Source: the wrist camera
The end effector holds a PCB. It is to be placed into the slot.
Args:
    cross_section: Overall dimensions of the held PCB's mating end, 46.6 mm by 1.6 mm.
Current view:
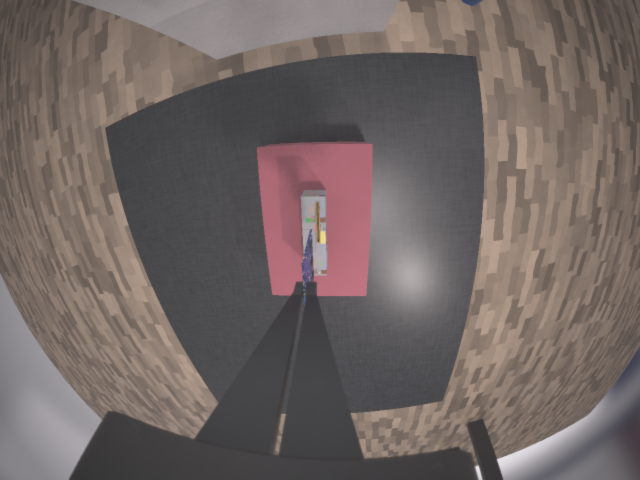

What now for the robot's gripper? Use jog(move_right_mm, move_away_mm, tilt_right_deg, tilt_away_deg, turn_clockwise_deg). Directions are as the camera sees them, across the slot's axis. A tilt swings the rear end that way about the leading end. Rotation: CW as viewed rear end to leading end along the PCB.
jog(0.0, 0.1, 0, 0, 0)
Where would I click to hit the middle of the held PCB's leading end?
(312, 254)
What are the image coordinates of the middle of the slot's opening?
(318, 223)
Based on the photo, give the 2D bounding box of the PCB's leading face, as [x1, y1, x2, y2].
[310, 229, 314, 277]
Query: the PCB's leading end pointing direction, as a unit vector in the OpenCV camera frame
[0.06, -0.40, 0.92]
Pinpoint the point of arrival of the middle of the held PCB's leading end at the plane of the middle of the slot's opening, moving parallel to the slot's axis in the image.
(318, 223)
